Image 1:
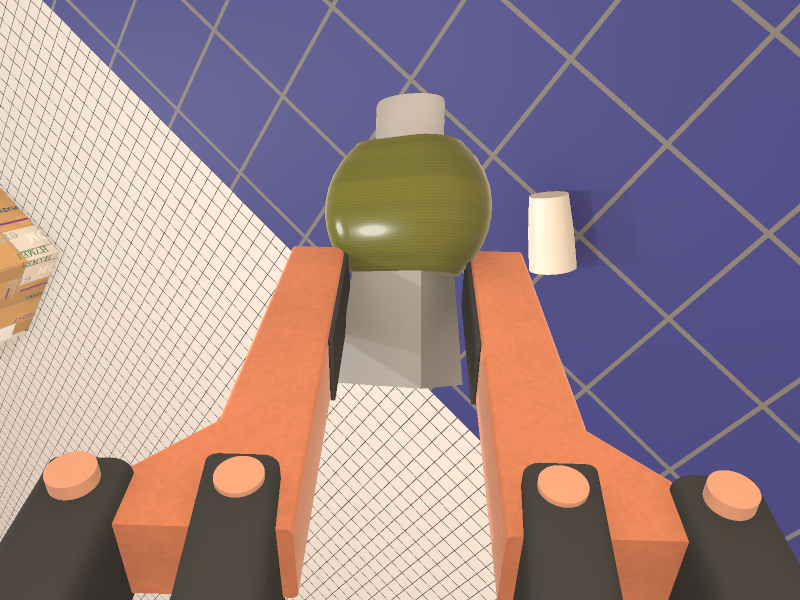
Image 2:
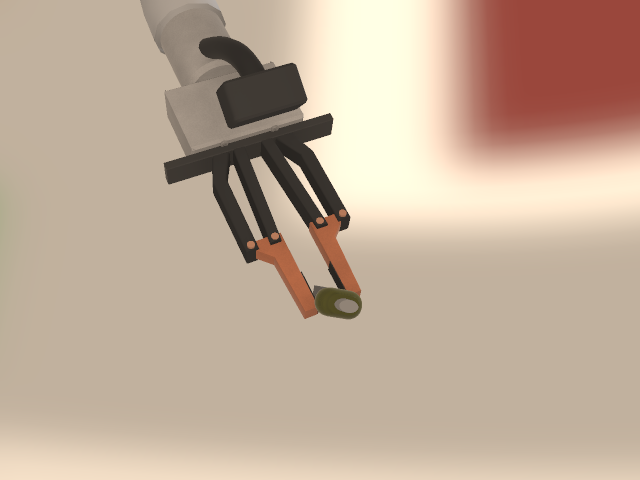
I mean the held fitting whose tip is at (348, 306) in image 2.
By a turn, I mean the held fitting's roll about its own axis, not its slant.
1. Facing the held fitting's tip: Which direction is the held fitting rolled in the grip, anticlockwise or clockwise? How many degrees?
Clockwise, 29°
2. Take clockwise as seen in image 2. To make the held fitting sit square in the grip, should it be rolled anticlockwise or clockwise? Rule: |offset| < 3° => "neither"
Anticlockwise
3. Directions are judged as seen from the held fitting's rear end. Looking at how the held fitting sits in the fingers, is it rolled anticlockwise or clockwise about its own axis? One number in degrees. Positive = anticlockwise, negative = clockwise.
29
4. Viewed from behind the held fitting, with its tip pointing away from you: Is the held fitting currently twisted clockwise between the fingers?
No
